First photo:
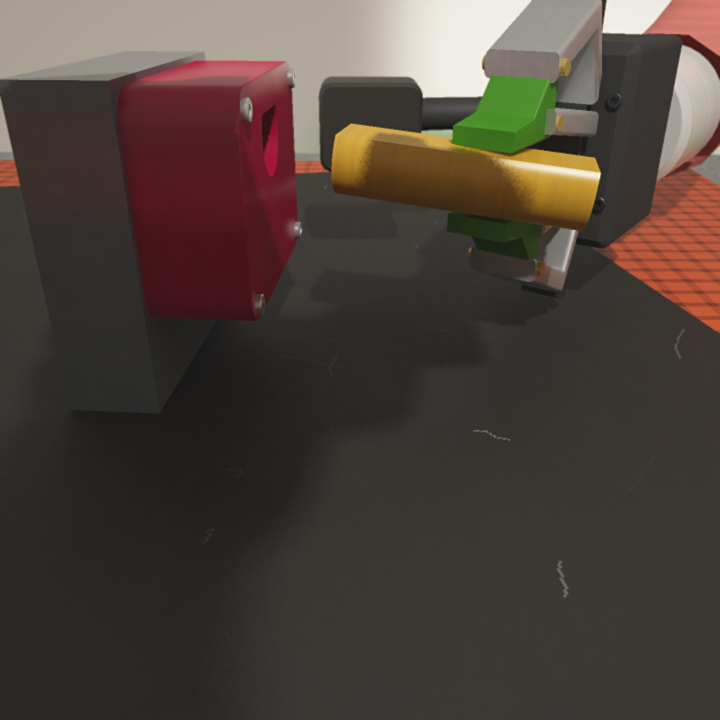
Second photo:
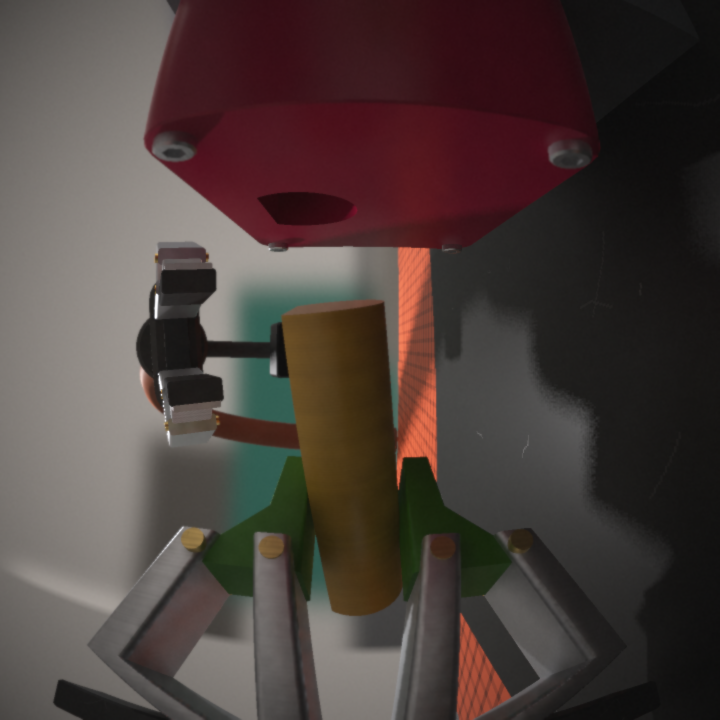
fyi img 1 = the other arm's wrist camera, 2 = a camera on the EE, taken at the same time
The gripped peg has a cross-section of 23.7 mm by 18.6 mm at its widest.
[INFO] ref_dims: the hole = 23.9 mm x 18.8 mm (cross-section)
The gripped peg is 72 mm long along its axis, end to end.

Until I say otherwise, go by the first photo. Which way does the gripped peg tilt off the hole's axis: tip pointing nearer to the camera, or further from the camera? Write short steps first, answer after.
If it were straight, the gripped peg would be seen about 84° from end-on
It's seen about 78° from end-on
Its tail end leans 84 - 78 = 6° nearer to the camera, so its tip points further from the camera
So: further
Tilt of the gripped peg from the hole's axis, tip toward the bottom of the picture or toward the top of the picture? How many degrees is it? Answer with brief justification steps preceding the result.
Tip at (341, 152)
50 mm back along its center line: (511, 177)
If it were straight, that would be at (513, 155)
The difference has a component of 21.8 px toward the bottom of the picture
At about 3.61 px/mm, that's 21.8 / 3.61 = 6.0 mm
Its tail end leans asin(6.0 / 50) = 7° that way, so its tip points toward the top of the picture
So: up, 7°
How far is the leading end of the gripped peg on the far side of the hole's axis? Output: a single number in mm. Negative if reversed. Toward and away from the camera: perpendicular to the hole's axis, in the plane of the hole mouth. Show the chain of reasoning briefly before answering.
The first photo: tip at (341, 152), hole at (270, 133)
The second photo: tip at (324, 306), hole at (300, 211)
Let g be the gap along the axis, d the offset away from the first photo's camera, and s the offset downward in the first photo
s ≈ 5.0 mm
In the first photo it looks 20.7 mm out along the axis: 0.98 g + 0.19 d = 20.7
In the second photo it looks 18.5 mm out along the axis: 0.96 g - 0.3 d + 0.01 s = 18.5
Solving: g = 20.4 mm, d = 3.8 mm
So: 3.8
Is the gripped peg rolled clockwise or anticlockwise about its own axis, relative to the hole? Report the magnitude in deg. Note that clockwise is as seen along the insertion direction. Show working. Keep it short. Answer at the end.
Across its tip, its midline runs from (339, 183) to (344, 120)
Matched to the hole, that would run from (339, 183) to (344, 120)
So it's rolled about 0°
So: 0°
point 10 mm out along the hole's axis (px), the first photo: (304, 134)
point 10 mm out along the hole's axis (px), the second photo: (298, 257)
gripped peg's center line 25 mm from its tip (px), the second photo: (337, 425)
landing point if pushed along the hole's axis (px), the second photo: (325, 206)
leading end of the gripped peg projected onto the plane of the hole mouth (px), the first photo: (273, 151)
